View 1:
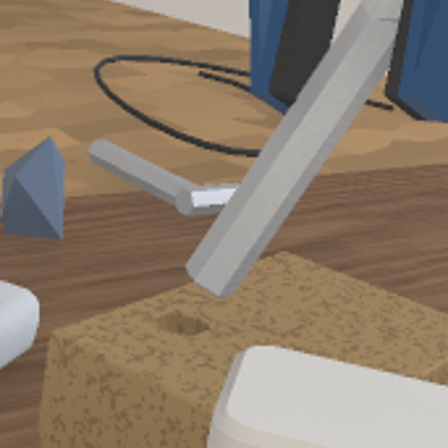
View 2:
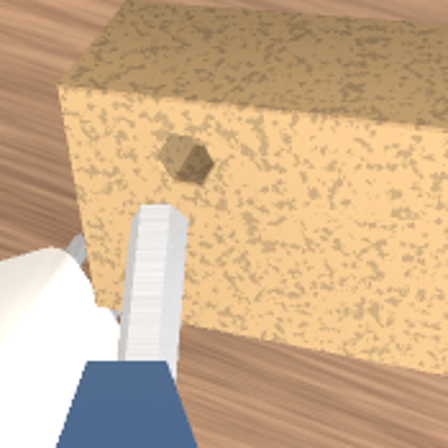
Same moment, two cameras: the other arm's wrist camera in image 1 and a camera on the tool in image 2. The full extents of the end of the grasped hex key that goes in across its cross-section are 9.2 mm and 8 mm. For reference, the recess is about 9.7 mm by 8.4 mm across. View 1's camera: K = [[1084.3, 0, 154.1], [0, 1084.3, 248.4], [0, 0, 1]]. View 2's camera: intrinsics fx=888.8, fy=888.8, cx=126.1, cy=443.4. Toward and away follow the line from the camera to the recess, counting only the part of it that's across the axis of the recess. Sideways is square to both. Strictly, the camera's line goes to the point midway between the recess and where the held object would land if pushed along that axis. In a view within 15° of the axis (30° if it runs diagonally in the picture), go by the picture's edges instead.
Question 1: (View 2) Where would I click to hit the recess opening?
(184, 161)
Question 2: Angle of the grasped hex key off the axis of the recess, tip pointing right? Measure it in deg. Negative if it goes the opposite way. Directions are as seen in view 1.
-23
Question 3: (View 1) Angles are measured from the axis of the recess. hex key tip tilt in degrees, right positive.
-23
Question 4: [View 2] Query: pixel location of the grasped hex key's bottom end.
(159, 217)
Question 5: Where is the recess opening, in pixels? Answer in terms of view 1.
(180, 322)
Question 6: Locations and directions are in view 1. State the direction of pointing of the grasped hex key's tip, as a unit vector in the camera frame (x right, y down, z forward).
[-0.52, 0.80, 0.29]
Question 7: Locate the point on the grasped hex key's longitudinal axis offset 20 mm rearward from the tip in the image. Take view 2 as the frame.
(149, 328)
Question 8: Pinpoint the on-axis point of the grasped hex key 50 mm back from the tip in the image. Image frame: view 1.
(384, 21)
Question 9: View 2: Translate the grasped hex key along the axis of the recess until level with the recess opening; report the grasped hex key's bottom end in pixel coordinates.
(179, 184)
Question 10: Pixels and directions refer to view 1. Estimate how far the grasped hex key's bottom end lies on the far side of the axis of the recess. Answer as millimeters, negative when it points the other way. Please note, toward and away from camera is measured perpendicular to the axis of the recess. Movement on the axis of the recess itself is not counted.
-3
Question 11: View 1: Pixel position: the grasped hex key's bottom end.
(206, 283)
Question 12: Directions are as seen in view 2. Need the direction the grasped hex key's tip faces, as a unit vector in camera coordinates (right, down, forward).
[0.09, -0.93, 0.37]
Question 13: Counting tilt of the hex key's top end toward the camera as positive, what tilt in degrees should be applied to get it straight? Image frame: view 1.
3°
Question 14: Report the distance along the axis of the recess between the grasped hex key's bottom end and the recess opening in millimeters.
9 mm
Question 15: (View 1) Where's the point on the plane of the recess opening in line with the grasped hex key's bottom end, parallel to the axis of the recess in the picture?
(197, 334)
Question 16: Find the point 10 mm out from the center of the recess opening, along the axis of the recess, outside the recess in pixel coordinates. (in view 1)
(189, 268)
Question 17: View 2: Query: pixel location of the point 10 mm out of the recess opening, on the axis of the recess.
(162, 197)
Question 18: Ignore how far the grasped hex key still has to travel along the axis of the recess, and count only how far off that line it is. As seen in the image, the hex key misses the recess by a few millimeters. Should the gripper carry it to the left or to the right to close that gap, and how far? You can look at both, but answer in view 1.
To the left, 3 mm
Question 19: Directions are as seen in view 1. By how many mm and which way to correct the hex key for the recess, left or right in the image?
3 mm left
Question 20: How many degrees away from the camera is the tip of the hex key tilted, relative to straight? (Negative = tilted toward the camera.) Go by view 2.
-8°
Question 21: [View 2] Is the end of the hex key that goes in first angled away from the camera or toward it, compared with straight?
toward
